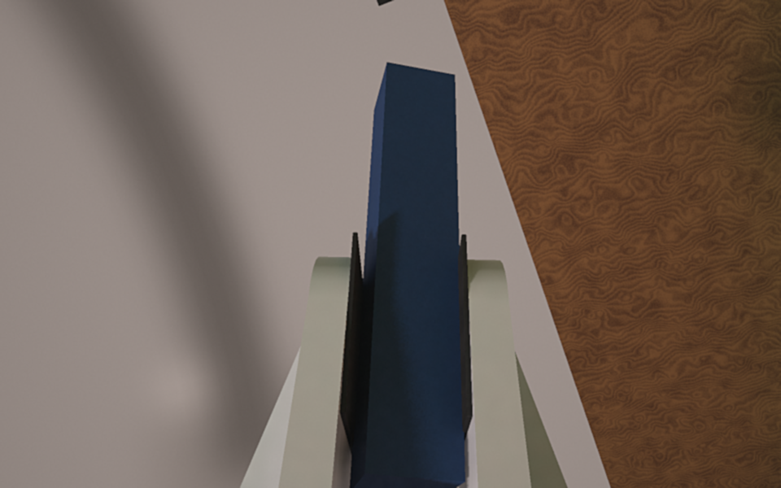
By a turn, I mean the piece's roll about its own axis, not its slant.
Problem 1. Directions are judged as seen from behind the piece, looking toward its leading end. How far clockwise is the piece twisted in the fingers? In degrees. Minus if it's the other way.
12.6
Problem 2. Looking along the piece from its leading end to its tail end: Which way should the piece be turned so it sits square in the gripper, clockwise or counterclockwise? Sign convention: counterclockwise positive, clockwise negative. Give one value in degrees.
-12.6
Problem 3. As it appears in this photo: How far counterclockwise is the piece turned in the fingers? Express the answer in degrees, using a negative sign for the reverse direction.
-12.6
